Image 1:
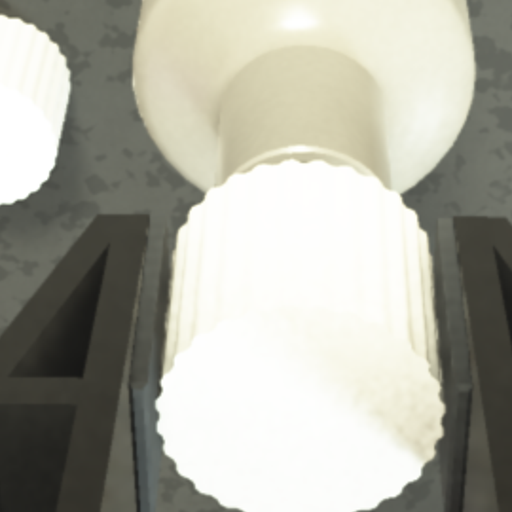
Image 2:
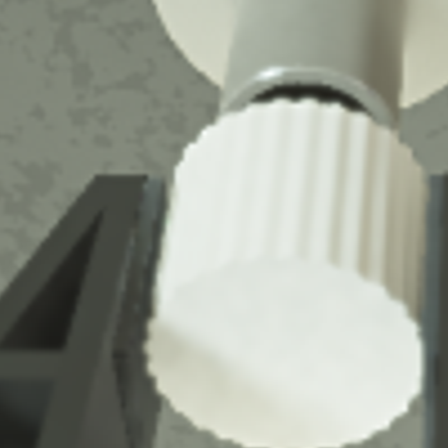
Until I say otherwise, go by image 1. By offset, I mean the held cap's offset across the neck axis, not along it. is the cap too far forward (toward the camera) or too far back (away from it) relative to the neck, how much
too far forward, 0.6 mm
